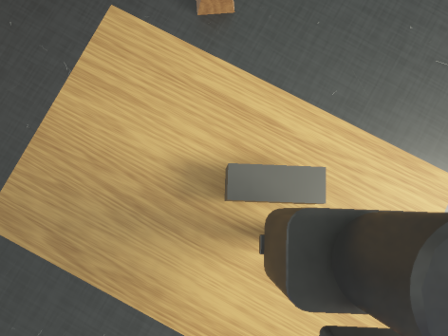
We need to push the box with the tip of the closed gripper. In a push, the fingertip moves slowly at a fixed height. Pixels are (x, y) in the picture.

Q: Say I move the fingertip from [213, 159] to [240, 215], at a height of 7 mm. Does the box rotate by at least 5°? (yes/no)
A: yes
